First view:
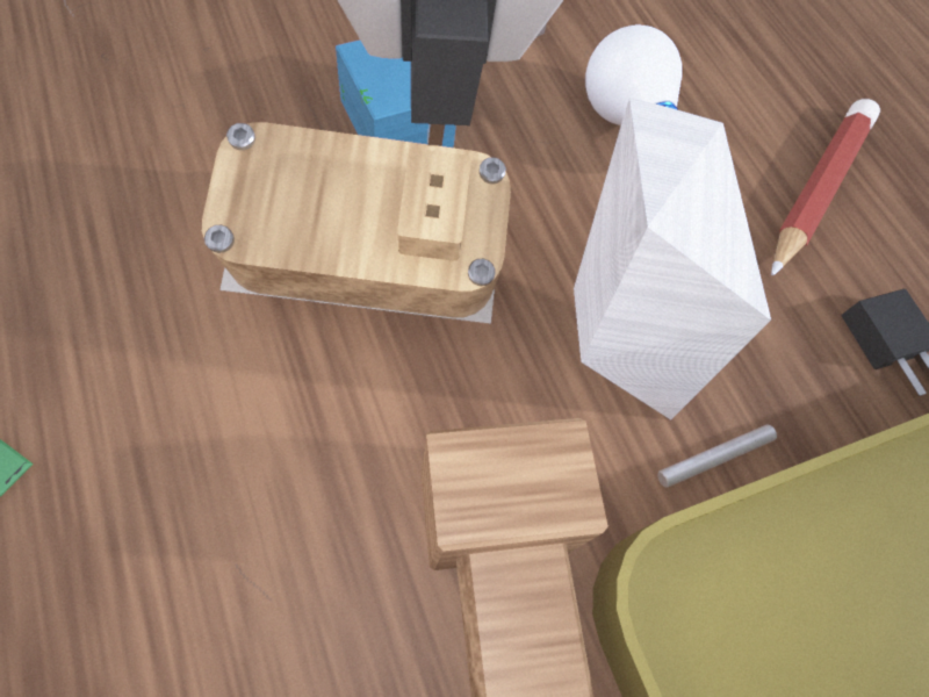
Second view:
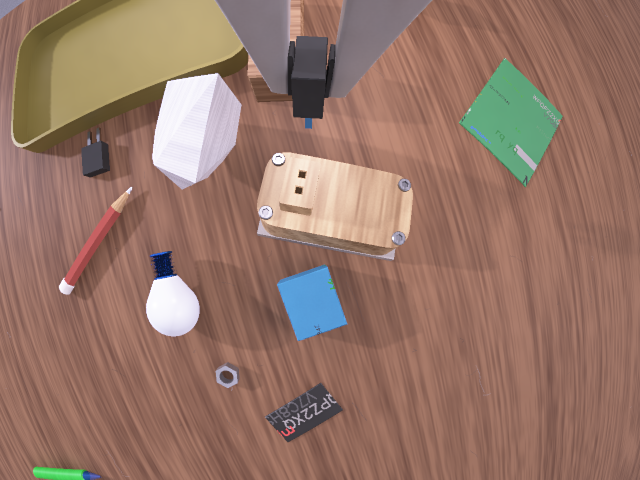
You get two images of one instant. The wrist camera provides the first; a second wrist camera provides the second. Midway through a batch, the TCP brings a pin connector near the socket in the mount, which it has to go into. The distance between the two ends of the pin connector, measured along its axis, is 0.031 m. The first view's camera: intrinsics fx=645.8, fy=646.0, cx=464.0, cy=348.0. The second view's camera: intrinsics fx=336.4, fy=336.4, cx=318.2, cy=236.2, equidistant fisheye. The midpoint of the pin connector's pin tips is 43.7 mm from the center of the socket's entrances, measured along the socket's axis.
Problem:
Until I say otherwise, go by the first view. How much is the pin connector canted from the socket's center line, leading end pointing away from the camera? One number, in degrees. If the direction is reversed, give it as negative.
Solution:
0

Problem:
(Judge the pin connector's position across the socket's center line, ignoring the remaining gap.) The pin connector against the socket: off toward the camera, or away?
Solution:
toward the camera

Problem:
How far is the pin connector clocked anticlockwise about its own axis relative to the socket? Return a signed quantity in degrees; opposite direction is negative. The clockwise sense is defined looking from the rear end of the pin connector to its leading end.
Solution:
7

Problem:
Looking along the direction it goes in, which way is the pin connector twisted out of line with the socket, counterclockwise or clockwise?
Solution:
It's twisted 7° counterclockwise out of line.

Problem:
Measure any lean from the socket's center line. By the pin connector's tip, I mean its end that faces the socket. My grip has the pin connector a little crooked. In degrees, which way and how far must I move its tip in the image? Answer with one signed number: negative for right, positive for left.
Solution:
-2°

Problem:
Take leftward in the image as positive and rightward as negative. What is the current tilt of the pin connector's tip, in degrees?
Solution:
2°

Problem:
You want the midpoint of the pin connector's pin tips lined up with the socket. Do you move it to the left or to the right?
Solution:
right

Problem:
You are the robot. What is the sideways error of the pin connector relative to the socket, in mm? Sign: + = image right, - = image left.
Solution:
-1.0 mm
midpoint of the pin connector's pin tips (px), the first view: x=434, y=118
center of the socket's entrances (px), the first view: x=435, y=194
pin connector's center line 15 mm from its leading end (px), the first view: x=441, y=61
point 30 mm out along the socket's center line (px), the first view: x=439, y=123
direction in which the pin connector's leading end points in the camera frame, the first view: [-0.11, 0.23, 0.97]
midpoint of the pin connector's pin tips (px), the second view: x=309, y=116
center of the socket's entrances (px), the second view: x=300, y=182
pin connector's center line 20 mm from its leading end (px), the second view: x=309, y=80
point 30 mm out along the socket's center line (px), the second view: x=302, y=152
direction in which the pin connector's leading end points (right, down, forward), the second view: [-0.04, 0.22, 0.97]
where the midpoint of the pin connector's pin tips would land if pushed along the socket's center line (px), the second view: x=304, y=166
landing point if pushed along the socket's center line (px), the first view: x=428, y=224

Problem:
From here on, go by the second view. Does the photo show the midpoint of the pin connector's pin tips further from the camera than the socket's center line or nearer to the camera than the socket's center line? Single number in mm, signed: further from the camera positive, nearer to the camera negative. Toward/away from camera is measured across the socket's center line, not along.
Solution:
7.8

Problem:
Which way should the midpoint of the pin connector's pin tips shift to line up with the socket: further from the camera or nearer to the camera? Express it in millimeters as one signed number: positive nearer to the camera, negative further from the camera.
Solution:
7.8
